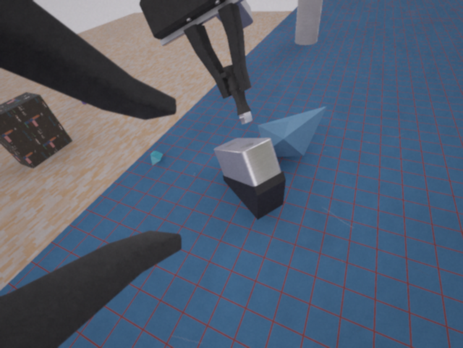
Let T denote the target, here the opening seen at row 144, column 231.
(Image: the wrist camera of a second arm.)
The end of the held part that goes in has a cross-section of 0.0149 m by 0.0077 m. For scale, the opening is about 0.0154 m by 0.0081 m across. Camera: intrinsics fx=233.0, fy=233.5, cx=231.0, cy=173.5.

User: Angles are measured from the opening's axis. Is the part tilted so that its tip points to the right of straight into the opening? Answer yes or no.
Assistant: no
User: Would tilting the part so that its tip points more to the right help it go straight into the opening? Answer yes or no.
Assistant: yes
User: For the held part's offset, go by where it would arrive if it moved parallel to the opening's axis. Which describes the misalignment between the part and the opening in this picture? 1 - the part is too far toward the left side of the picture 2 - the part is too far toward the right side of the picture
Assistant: 2
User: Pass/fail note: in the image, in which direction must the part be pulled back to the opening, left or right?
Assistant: Left
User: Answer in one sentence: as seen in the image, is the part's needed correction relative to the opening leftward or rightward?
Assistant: Its needed correction is leftward.
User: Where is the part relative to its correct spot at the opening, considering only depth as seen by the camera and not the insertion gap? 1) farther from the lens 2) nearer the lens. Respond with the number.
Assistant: 1
